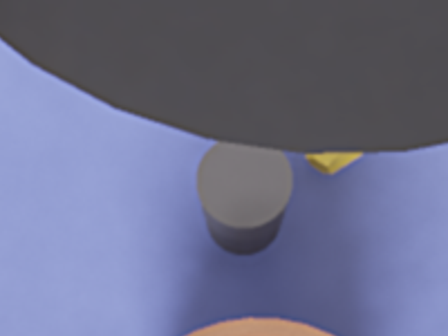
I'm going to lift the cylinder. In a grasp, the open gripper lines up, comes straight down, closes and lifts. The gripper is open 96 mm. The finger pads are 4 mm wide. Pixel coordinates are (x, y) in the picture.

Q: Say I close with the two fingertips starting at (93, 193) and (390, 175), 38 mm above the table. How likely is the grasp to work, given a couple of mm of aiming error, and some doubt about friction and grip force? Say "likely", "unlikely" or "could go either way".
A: likely
